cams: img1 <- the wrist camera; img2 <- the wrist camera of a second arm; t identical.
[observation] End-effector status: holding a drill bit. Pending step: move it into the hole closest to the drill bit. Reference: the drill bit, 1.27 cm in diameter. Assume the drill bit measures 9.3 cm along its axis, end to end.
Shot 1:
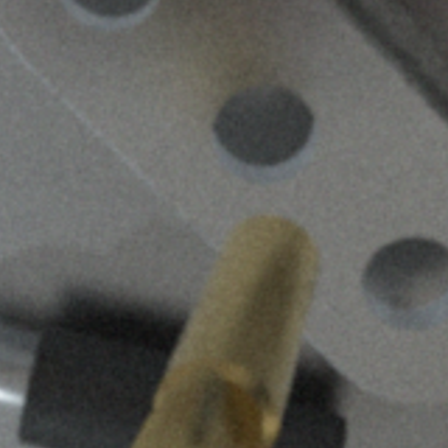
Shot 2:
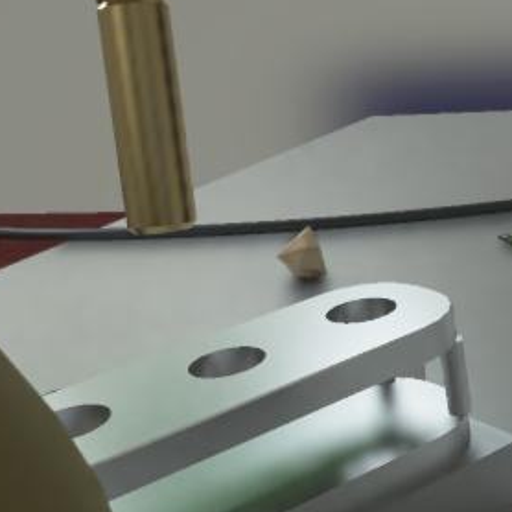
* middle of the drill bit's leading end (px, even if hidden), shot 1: (271, 257)
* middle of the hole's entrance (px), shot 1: (264, 135)
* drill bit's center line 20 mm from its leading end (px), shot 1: (247, 327)
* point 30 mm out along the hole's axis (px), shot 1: (272, 217)
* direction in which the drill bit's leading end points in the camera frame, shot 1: [0.25, -0.27, 0.93]
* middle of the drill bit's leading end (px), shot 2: (163, 230)
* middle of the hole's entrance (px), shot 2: (227, 361)
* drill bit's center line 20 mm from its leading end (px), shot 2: (148, 122)
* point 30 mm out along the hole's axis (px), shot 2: (195, 210)
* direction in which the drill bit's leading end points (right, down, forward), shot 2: [0.11, 0.99, 0.12]
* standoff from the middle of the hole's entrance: 26.9 mm
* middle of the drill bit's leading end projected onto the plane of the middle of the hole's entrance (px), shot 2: (192, 365)
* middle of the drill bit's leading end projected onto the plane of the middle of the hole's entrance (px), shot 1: (264, 179)
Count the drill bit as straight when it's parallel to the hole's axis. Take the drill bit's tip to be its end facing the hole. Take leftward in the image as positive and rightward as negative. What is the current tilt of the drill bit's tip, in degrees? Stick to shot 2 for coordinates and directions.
4°
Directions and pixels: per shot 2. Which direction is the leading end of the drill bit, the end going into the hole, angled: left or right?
left
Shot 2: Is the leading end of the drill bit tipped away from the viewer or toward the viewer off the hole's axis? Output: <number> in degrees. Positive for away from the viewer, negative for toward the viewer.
-9
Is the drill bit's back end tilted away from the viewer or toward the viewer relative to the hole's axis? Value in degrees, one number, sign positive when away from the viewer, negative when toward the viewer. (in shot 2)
+9
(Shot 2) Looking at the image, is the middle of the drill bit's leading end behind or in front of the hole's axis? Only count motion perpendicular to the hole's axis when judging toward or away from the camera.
behind
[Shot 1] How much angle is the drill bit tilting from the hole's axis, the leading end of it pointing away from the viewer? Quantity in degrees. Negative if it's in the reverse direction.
+2
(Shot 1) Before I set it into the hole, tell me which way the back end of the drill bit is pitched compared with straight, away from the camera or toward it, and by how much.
Toward the camera by 2°
